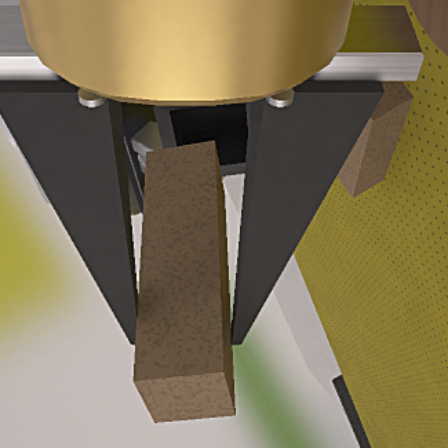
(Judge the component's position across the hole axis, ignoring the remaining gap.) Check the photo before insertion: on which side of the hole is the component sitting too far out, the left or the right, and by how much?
The left, 10.6 mm

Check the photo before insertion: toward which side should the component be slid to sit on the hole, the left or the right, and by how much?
The right, 10.6 mm

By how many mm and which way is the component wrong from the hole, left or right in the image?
10.6 mm left

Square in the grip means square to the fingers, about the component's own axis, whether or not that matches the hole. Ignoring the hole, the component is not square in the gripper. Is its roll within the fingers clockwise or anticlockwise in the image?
Anticlockwise

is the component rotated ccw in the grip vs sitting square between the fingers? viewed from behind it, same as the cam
yes

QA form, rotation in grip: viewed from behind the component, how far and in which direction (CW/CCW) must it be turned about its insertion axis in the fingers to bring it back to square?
11° CW
